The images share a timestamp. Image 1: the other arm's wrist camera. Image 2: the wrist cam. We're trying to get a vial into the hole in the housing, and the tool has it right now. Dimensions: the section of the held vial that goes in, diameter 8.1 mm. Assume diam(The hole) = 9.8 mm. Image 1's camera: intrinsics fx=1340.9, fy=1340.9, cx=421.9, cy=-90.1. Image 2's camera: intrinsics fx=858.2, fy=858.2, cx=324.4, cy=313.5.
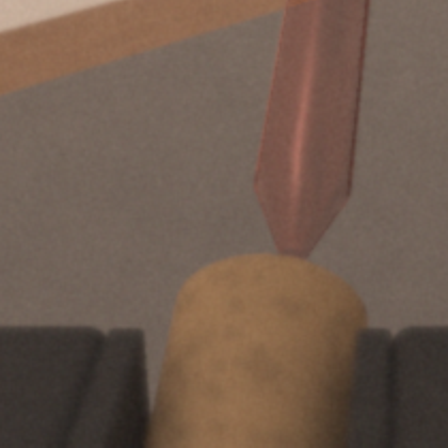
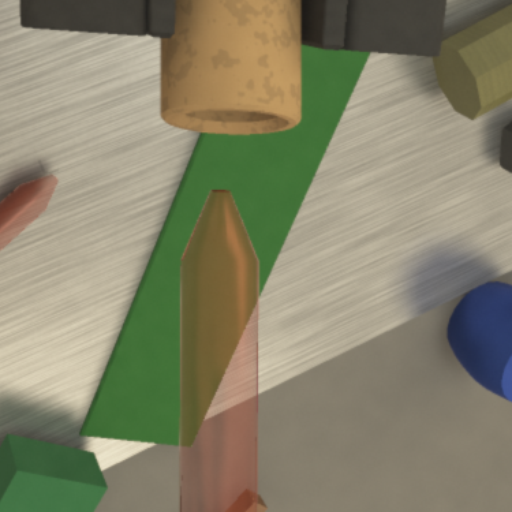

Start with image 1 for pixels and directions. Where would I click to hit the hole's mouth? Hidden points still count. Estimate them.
[272, 313]
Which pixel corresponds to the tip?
[292, 257]
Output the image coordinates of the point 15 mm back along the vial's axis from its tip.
[311, 120]
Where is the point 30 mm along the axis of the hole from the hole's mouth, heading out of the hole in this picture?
[310, 40]
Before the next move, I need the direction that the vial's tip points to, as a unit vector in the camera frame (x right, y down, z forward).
[-0.03, 0.59, -0.81]
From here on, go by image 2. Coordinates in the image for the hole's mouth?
[231, 122]
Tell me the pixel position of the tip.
[220, 190]
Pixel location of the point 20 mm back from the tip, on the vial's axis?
[219, 382]
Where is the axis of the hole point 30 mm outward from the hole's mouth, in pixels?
[230, 415]
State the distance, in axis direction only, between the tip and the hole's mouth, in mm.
6.8
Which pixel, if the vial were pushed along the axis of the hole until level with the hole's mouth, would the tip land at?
[220, 125]
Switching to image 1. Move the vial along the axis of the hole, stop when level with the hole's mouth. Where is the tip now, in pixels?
[283, 329]
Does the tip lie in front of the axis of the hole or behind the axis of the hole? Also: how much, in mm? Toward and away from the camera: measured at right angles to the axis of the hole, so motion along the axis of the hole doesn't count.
1.8 mm behind
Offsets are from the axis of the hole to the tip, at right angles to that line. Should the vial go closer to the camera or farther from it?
Closer
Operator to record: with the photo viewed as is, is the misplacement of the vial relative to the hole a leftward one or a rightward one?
Rightward
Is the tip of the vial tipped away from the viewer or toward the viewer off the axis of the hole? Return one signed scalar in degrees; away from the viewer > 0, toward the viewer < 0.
0
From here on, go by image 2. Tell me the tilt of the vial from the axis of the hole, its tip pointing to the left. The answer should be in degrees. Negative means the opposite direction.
0
